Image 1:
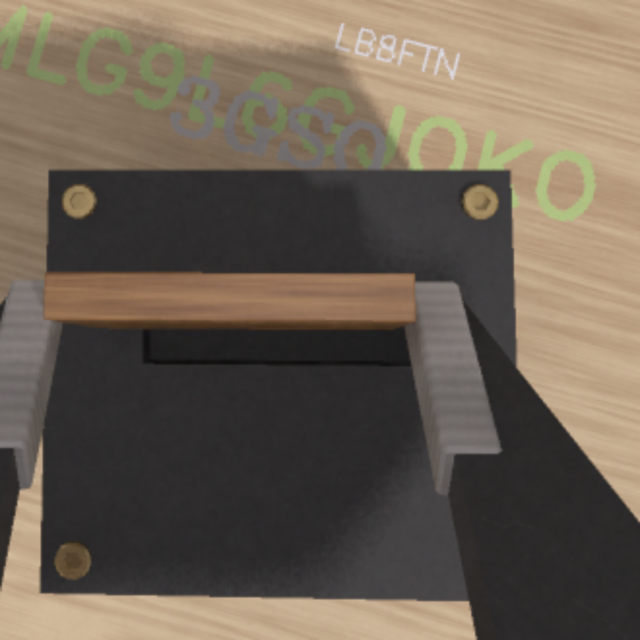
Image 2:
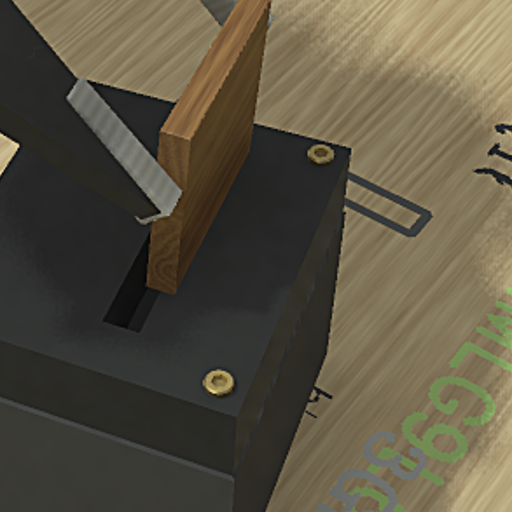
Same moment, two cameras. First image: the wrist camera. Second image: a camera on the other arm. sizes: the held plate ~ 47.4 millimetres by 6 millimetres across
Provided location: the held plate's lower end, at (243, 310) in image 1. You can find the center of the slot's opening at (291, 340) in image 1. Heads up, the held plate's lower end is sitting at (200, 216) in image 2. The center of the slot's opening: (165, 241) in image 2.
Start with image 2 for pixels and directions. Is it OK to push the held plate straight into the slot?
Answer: Not yet. Tilt the held plate's tail end 4° left and 3° towards the camera, pivoting on its leading end. Move the held plate 7 mm left and 6 mm towards the camera. Then push it straight in.
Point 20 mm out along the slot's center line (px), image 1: (299, 344)
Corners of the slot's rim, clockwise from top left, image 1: (142, 315), (442, 317), (443, 366), (142, 364)
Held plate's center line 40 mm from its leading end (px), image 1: (227, 297)
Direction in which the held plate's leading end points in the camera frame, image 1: [0.11, 0.17, 0.98]
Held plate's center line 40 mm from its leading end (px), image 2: (217, 69)
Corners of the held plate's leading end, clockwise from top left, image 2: (223, 144), (249, 152), (174, 296), (146, 286)
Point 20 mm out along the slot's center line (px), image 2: (165, 175)
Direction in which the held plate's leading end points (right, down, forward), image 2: [-0.02, 0.74, 0.67]
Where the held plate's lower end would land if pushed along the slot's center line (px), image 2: (200, 221)
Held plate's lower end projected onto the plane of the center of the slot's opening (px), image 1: (243, 310)
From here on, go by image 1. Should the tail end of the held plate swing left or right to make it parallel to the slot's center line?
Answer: Right
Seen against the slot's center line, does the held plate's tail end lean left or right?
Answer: Left
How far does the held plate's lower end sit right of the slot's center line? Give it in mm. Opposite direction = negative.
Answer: -8
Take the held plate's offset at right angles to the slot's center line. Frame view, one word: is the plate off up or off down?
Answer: up
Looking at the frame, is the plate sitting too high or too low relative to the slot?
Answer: Too high
